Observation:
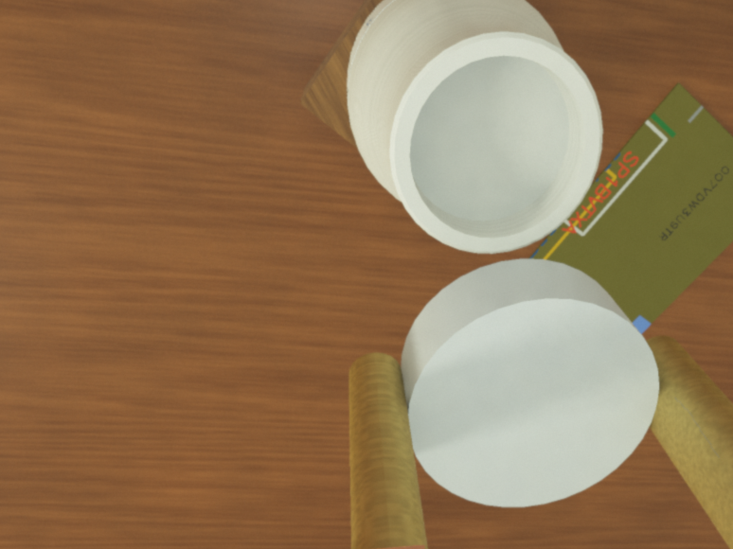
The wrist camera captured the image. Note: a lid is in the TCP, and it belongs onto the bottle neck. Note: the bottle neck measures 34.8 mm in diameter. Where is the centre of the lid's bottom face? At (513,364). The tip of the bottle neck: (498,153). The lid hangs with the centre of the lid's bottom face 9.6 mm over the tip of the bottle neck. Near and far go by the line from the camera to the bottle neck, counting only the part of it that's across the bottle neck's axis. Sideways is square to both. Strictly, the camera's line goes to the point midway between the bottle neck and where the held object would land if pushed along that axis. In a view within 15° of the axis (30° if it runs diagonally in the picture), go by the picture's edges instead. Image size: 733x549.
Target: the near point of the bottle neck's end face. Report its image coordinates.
(448,54)
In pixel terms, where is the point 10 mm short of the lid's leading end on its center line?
(527,396)
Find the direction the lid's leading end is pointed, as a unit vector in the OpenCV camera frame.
[-0.12, -0.52, 0.85]
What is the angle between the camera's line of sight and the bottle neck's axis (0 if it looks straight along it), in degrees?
19
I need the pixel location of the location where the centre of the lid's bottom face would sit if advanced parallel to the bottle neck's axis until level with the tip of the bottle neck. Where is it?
(502,337)
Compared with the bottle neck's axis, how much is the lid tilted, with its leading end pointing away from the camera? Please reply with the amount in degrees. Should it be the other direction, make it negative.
0
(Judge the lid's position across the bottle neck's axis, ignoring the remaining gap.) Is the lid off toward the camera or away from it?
away
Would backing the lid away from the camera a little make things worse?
Yes
